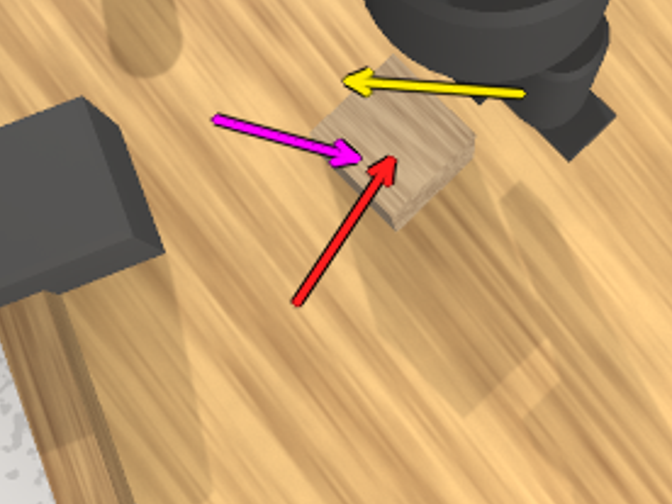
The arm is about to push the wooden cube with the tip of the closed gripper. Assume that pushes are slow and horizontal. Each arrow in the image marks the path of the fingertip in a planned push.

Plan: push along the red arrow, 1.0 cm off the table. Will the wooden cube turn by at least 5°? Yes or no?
No

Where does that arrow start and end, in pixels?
From (296, 302) to (390, 161)
